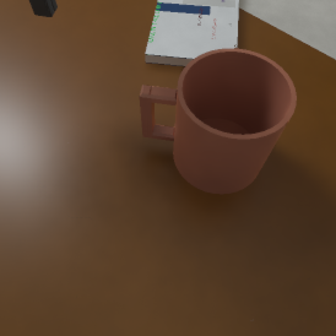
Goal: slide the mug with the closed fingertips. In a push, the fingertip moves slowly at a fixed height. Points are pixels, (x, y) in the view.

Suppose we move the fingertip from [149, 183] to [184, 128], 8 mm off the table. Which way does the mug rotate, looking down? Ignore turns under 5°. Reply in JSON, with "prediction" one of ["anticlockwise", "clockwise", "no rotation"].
{"prediction": "clockwise"}

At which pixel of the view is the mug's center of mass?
[216, 129]

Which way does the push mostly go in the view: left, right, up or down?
up
